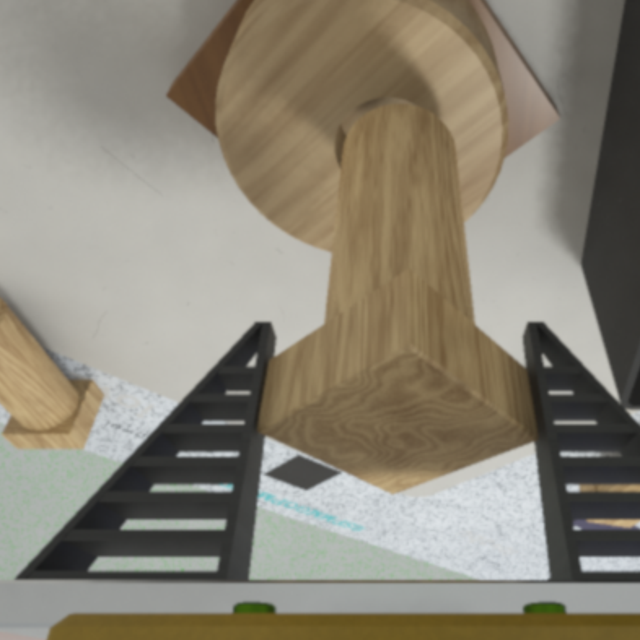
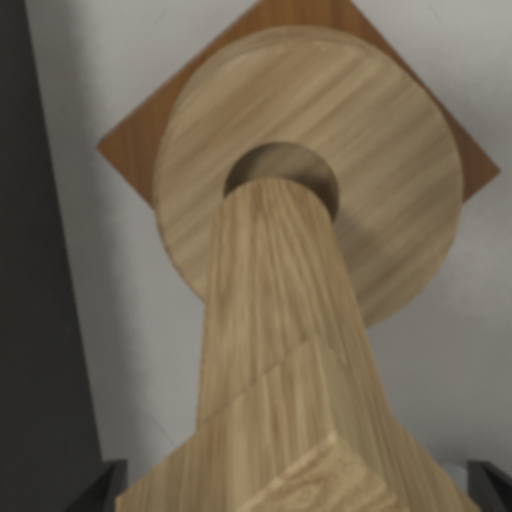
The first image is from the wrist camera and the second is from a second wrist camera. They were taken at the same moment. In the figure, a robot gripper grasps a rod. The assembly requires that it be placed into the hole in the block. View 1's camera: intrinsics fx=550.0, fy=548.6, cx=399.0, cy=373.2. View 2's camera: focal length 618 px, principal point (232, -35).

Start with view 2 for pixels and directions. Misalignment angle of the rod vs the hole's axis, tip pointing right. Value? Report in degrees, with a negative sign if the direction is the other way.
0.0
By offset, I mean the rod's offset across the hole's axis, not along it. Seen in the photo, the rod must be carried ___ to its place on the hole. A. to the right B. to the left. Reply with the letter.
A
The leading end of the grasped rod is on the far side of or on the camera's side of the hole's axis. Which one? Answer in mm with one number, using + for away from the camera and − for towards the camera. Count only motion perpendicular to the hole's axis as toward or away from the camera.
4.0
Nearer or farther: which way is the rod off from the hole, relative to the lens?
Farther
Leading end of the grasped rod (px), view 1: (399, 159)
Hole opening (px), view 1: (388, 151)
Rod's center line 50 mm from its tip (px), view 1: (399, 295)
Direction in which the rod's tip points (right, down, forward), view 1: [0.00, -0.80, 0.60]
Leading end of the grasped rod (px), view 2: (271, 237)
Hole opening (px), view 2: (281, 198)
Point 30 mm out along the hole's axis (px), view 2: (291, 263)
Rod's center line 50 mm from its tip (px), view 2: (290, 399)
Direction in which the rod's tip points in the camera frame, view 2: [0.00, -0.08, 1.00]
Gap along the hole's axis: 11.4 mm
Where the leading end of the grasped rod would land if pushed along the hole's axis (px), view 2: (269, 214)
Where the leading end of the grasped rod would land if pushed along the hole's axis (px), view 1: (399, 136)
